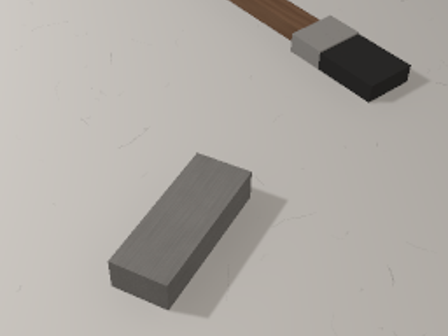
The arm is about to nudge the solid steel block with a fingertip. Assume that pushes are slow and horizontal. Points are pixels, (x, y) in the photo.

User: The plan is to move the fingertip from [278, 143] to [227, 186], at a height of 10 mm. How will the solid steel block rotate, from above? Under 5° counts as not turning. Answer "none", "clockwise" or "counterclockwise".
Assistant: none
